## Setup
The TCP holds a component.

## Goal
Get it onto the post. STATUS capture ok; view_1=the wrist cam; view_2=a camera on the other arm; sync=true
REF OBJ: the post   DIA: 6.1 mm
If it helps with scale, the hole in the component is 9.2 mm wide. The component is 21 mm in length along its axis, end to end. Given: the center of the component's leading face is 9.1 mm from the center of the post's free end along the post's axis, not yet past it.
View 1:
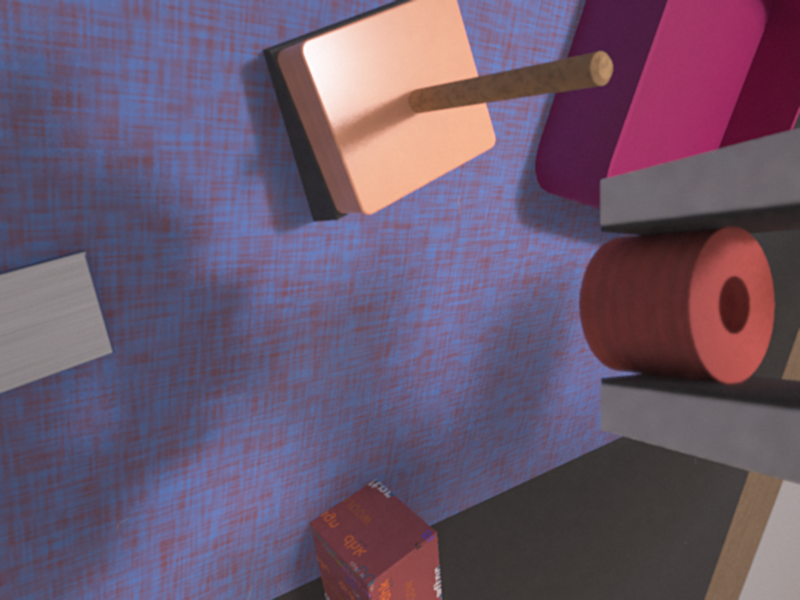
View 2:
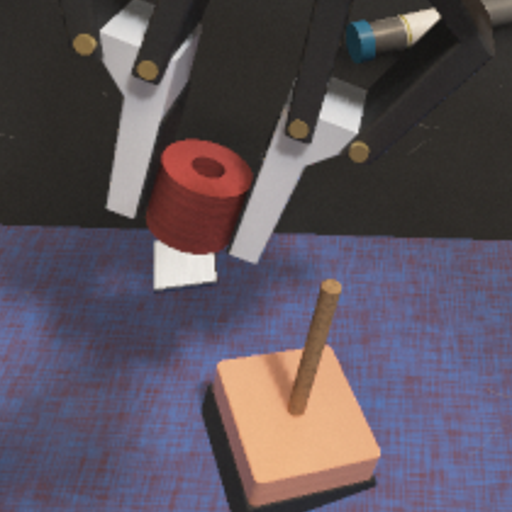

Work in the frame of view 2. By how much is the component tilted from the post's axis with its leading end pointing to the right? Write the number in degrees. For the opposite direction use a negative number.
-8

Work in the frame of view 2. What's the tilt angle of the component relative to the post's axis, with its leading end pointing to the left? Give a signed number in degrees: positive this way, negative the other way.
+8

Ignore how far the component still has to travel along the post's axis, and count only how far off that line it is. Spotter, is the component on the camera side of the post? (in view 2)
No

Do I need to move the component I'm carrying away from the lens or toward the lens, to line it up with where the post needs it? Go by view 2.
I need to move it toward the lens.
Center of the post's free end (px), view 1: [605, 67]
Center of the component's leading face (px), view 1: [623, 304]
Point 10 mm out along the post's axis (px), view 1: [653, 59]
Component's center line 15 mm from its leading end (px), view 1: [700, 304]
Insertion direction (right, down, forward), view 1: [-0.58, -0.14, 0.81]
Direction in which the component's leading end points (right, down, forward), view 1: [-0.56, 0.00, 0.83]
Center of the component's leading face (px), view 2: [189, 225]
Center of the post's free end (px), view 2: [332, 283]
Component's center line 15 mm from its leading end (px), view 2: [202, 184]
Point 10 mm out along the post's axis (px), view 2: [339, 258]
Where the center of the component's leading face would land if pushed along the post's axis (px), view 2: [186, 249]
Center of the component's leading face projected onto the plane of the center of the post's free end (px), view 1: [583, 297]
